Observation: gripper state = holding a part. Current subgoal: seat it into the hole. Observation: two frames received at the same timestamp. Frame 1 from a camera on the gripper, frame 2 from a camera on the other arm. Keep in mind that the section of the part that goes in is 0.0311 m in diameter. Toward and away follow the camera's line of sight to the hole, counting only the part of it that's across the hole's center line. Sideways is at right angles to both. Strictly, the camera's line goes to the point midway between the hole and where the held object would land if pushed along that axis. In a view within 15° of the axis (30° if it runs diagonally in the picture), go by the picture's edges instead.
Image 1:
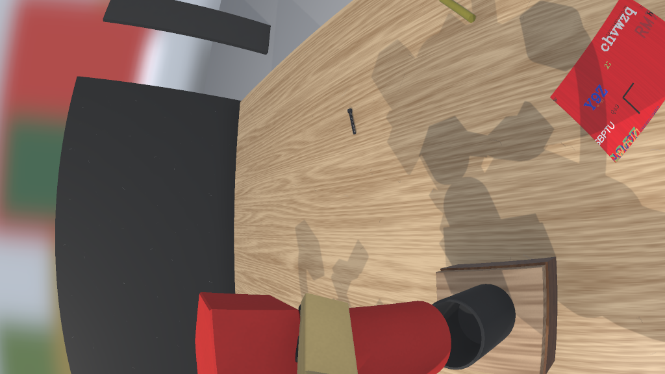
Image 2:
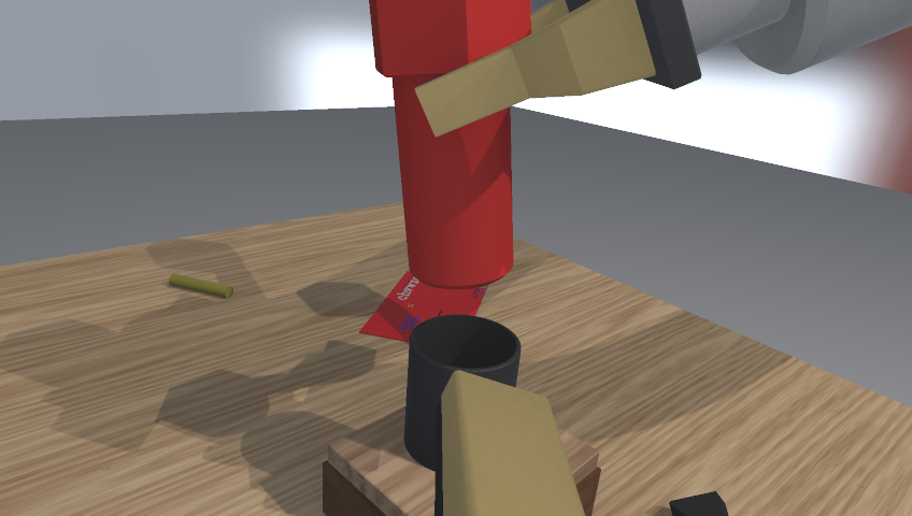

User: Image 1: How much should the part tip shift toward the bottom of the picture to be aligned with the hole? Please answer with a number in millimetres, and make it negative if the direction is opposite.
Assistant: 4.0

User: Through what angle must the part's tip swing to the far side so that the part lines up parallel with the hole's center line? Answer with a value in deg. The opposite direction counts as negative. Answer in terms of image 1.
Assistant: 2

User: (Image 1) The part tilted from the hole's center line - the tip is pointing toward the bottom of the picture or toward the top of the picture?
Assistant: Down
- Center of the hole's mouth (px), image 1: [450, 335]
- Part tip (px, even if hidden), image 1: [422, 338]
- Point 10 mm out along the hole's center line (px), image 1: [437, 342]
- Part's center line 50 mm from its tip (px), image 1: [305, 360]
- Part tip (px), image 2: [461, 270]
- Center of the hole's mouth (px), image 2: [465, 340]
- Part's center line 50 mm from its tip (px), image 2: [452, 98]
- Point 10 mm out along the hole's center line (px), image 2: [468, 310]
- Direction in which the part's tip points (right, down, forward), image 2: [0.05, 0.93, 0.37]
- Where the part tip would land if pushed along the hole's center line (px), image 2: [455, 332]
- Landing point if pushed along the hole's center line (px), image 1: [451, 324]

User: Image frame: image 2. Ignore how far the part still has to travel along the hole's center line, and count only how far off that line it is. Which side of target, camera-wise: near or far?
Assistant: Far.

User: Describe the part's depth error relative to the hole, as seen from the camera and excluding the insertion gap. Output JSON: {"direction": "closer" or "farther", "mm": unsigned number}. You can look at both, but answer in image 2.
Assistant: {"direction": "farther", "mm": 4.0}

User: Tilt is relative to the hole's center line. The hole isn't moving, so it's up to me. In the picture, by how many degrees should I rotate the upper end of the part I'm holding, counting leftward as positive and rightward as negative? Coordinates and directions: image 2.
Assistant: -8°

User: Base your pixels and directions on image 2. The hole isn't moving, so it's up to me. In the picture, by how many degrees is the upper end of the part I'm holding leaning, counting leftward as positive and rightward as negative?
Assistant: 8°
